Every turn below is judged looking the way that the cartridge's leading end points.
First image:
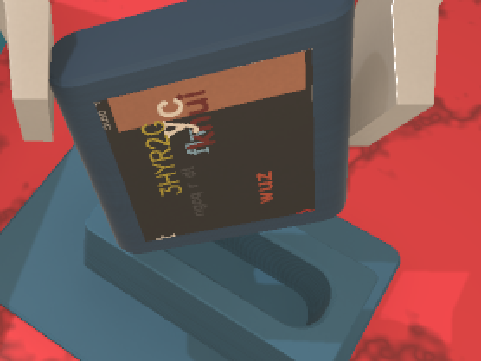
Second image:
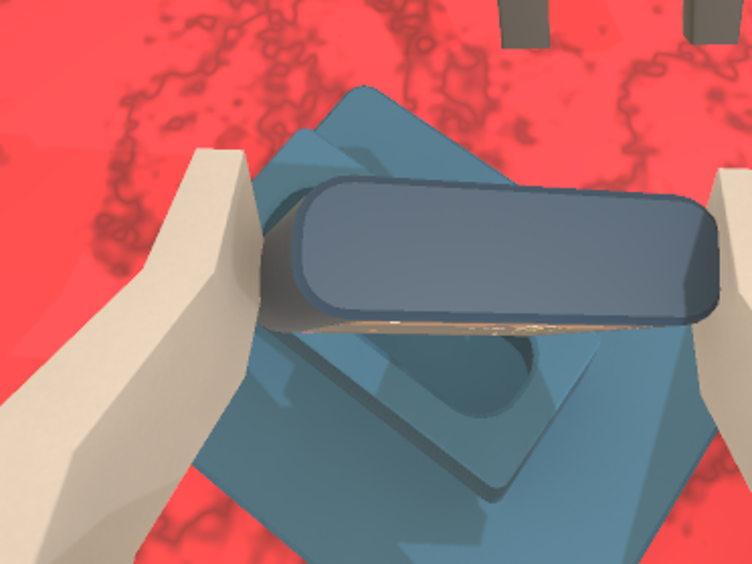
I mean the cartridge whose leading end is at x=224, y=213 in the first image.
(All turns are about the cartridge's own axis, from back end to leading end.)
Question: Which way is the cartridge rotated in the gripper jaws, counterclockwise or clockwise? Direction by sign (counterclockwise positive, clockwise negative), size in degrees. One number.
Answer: 2
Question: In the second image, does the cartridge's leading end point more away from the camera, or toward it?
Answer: Away
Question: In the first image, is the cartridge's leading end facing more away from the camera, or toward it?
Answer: Away
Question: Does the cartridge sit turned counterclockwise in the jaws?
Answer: Yes
